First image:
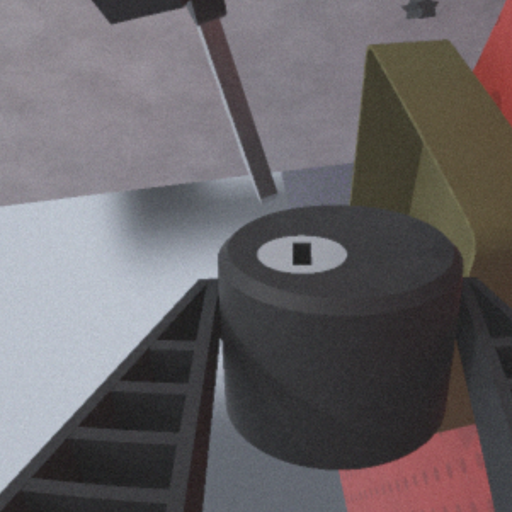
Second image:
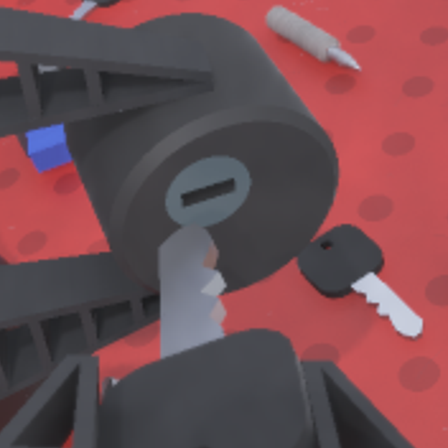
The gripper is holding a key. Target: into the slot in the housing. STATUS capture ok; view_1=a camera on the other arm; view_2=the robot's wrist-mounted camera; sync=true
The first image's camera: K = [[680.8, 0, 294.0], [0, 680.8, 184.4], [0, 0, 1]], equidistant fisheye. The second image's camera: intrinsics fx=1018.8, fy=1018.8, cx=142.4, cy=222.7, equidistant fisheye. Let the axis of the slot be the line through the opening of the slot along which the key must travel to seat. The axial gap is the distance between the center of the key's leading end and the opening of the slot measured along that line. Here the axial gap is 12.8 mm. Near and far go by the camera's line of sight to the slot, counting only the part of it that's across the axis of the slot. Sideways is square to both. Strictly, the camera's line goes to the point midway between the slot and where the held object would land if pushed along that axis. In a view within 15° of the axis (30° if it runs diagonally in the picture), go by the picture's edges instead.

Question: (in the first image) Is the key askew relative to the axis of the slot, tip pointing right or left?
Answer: right
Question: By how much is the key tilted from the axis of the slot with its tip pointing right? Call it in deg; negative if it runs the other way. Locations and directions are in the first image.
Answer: 15
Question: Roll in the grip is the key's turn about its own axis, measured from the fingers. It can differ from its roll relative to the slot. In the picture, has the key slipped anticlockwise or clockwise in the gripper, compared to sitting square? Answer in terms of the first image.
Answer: anticlockwise
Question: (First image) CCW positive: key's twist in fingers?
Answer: +26°
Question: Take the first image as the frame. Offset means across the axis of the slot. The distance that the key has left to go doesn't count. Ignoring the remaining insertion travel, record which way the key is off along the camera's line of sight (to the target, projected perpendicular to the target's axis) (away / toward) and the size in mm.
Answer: Toward, 7 mm
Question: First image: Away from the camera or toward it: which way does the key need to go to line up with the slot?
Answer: away
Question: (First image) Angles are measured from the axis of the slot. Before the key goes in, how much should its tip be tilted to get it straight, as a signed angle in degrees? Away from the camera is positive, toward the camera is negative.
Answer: -16°
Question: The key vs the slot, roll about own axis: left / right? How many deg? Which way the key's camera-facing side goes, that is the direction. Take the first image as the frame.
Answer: right, 15°
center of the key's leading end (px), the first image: (267, 196)
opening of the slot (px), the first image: (302, 253)
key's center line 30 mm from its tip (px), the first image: (204, 14)
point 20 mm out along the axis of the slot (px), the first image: (302, 137)
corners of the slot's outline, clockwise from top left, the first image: (292, 242), (310, 242), (312, 266), (292, 266)
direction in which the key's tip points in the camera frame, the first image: [0.25, 0.79, 0.56]
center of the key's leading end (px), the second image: (189, 232)
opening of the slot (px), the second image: (208, 192)
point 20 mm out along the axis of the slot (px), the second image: (254, 274)
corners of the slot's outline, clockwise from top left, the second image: (180, 194), (234, 177), (235, 191), (182, 207)
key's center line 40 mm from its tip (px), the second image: (199, 403)
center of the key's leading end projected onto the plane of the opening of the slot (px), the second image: (163, 181)
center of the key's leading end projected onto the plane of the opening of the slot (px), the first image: (268, 273)
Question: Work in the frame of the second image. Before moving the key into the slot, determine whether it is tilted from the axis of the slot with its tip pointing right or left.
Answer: right
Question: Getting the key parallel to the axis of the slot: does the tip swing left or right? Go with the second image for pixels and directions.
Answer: left
